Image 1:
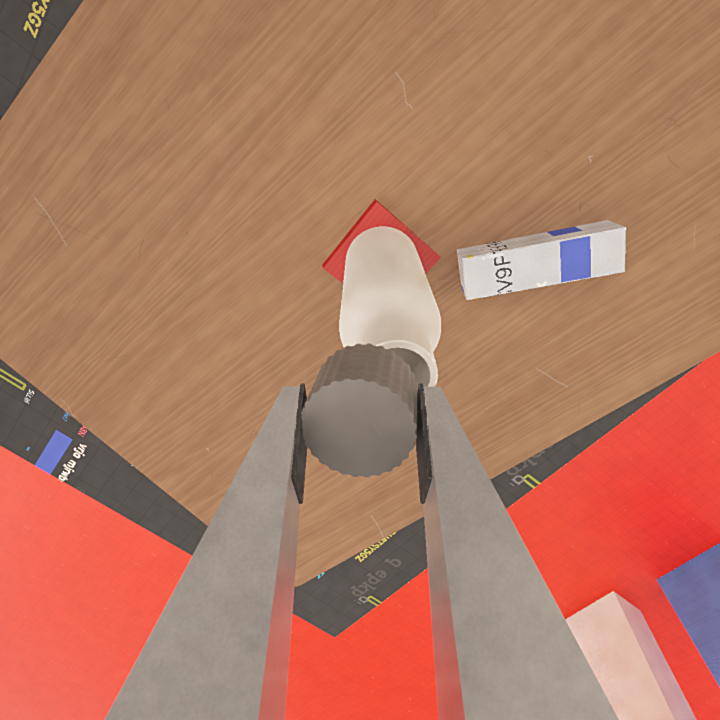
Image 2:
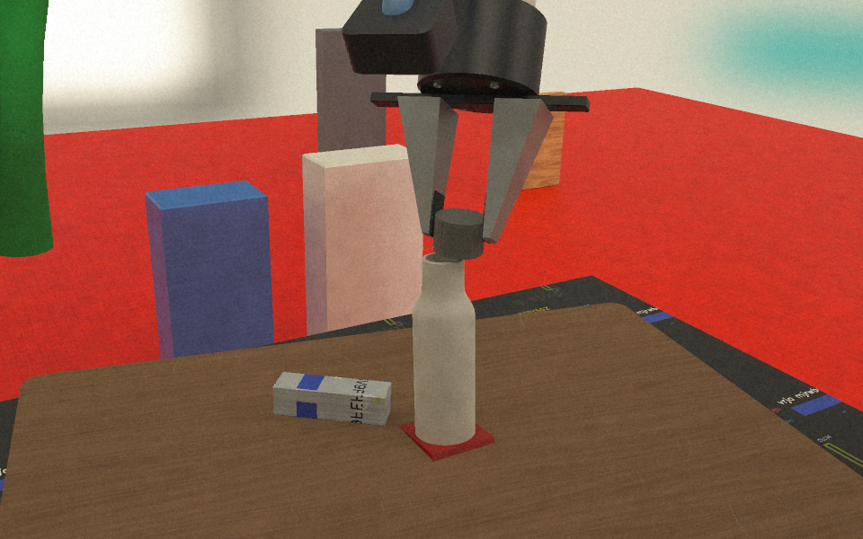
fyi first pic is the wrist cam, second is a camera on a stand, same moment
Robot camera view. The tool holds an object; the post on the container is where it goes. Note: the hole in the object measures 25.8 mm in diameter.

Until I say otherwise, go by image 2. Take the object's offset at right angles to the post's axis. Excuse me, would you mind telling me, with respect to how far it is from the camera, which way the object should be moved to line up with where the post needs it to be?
Farther from the camera

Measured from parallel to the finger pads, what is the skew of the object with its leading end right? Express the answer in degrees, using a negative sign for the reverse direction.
-6.8

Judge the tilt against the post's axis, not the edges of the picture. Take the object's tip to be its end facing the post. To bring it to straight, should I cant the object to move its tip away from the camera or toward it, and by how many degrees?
Tip toward the camera, 5.5°

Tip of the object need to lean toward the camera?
Yes

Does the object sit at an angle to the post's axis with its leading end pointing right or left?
left

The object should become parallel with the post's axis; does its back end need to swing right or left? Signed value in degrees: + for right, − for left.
-5.3

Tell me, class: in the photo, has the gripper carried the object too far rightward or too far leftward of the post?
It has carried it too far rightward.

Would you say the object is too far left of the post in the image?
No
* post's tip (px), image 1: [396, 377]
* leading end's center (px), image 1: [366, 389]
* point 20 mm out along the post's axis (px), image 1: [401, 417]
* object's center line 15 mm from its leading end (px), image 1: [360, 417]
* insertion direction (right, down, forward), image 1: [0.00, -0.48, 0.88]
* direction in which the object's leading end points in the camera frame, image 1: [0.12, -0.42, 0.90]
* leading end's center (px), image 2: [457, 250]
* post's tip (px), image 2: [442, 257]
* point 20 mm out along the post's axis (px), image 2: [442, 224]
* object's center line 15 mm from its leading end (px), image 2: [460, 226]
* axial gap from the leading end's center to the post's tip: 4.9 mm
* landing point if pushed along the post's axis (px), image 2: [457, 258]
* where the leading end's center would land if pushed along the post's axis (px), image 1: [366, 380]
